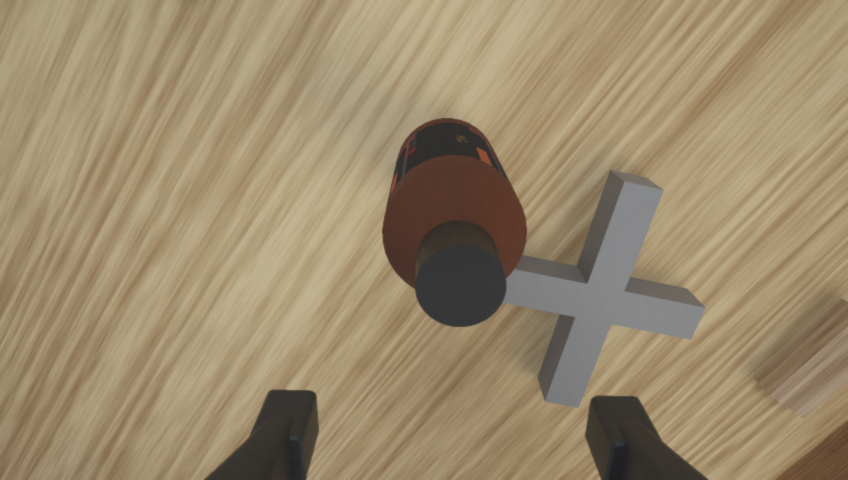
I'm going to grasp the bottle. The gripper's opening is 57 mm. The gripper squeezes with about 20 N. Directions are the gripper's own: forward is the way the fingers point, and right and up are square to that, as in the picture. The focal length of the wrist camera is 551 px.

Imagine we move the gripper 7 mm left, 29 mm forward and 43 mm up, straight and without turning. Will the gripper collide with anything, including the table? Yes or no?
No

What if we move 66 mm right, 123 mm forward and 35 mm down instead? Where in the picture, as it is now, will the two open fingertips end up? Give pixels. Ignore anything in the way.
(523, 295) and (652, 297)

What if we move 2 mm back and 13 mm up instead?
(312, 366) and (598, 371)

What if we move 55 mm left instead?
(60, 407) and (328, 412)

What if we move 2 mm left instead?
(308, 412) and (576, 416)
